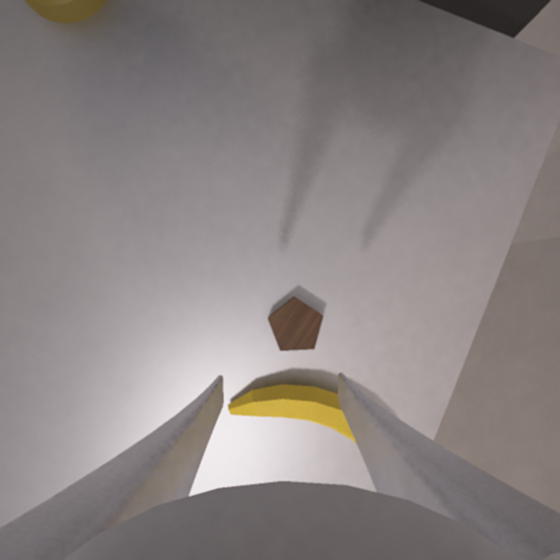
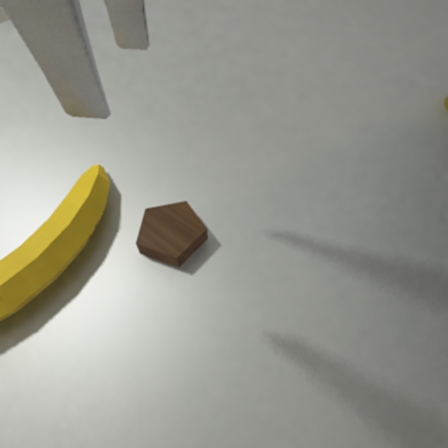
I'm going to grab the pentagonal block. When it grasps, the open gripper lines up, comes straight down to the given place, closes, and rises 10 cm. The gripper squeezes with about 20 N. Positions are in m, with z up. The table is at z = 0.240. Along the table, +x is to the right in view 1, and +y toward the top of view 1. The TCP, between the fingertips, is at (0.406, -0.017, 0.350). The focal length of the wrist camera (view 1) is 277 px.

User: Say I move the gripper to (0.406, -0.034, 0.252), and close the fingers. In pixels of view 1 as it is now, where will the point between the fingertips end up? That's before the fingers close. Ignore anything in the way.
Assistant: (280, 363)

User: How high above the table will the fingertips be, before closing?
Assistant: 0.012 m

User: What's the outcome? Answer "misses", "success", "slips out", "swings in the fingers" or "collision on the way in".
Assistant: misses

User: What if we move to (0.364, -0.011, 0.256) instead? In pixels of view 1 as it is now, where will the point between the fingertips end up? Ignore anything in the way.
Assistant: (233, 339)

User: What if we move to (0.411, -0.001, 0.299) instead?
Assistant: (288, 337)

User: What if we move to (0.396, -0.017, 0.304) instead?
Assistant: (266, 362)

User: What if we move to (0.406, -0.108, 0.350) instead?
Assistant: (280, 551)

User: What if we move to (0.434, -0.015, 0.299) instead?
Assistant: (319, 356)

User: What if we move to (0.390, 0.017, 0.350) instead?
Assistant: (252, 326)

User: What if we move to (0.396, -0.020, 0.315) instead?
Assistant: (266, 370)

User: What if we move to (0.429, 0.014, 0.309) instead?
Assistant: (314, 320)
